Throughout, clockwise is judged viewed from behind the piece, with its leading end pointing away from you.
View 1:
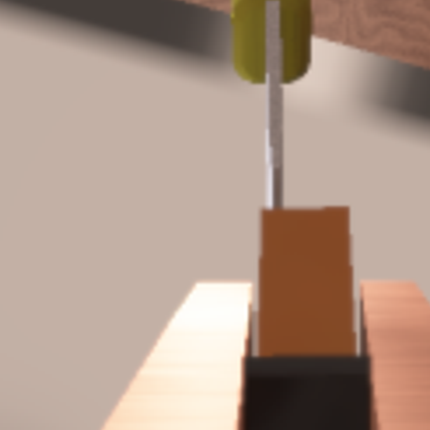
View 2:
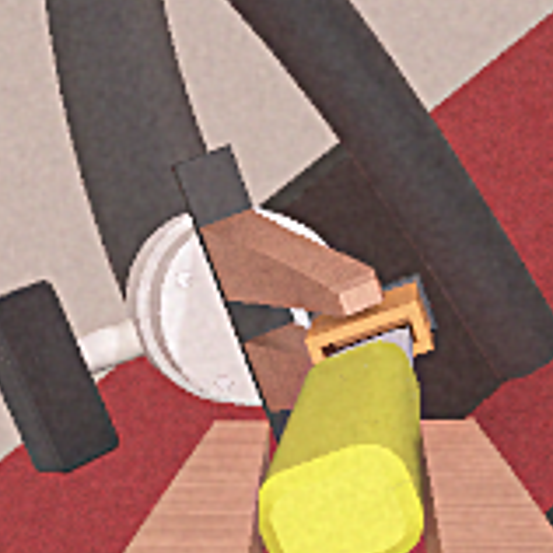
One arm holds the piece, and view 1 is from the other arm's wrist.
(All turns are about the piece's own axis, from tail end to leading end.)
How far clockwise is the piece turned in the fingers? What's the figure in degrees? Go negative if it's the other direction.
-21

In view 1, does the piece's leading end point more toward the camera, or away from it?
Toward

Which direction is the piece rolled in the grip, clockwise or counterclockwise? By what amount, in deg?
Counterclockwise, 21 deg
